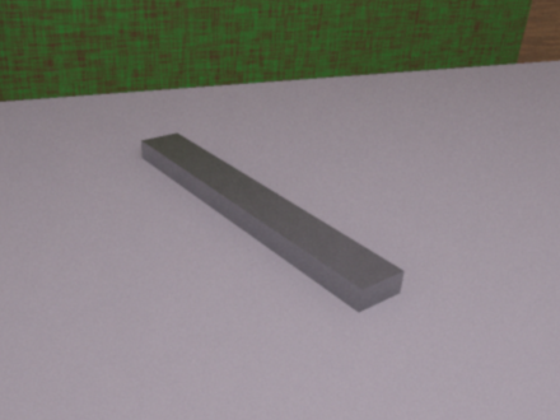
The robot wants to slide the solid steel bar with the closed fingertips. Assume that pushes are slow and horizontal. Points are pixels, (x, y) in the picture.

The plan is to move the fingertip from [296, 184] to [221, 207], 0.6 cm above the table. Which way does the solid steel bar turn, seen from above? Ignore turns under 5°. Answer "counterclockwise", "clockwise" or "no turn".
counterclockwise
